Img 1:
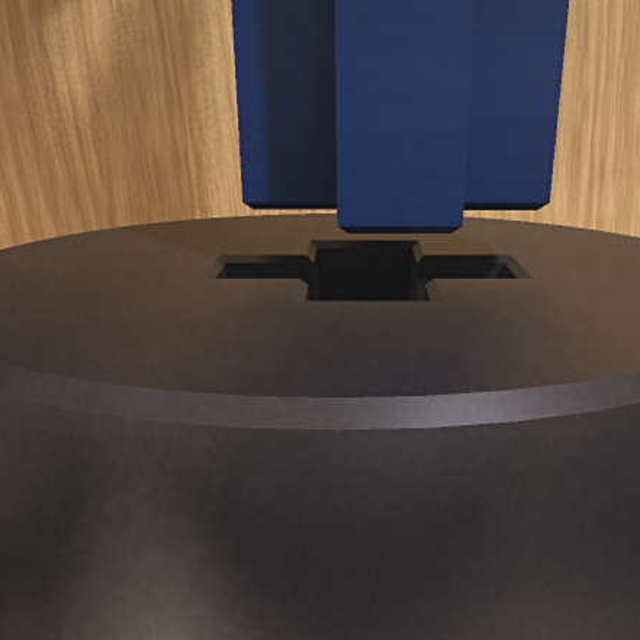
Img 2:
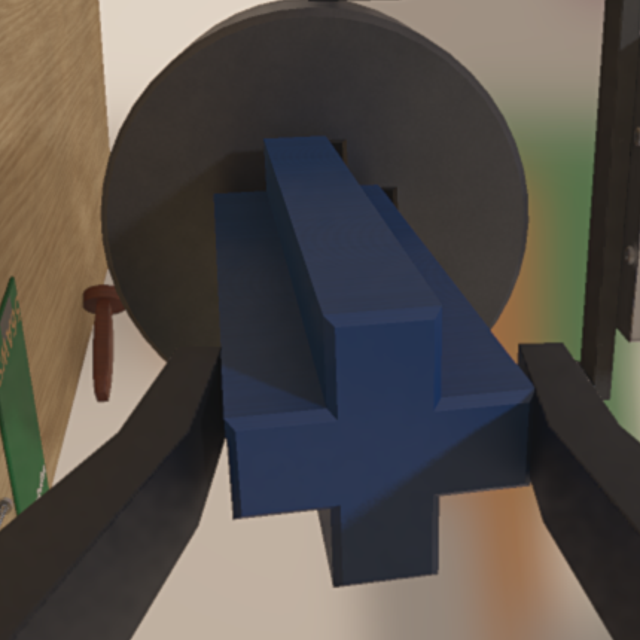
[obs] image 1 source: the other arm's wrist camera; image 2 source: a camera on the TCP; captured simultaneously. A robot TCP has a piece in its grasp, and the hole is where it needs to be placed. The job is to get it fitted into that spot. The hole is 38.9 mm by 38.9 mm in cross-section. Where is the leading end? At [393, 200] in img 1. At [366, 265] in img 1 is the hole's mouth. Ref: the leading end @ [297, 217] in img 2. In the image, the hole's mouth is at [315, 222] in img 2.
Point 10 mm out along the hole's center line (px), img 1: [366, 187]
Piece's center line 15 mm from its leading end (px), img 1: [396, 80]
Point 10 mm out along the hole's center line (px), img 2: [317, 233]
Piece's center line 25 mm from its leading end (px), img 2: [309, 248]
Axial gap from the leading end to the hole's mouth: 8 mm
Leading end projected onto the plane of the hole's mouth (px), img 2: [297, 208]
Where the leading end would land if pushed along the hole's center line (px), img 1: [393, 259]
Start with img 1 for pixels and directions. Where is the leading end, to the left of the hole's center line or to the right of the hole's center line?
Right
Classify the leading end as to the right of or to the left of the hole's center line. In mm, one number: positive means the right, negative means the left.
4
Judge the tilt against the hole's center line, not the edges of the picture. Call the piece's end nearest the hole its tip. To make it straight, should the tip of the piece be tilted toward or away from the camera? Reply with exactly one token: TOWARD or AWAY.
TOWARD
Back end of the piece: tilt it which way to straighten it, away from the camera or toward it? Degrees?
Away from the camera, 5°
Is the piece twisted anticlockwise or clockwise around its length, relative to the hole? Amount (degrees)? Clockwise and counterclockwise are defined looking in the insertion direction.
0 degrees
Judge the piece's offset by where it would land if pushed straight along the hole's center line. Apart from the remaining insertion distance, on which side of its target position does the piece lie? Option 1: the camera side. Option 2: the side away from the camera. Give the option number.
2
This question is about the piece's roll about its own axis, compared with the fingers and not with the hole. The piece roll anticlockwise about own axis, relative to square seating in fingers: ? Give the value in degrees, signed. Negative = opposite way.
0
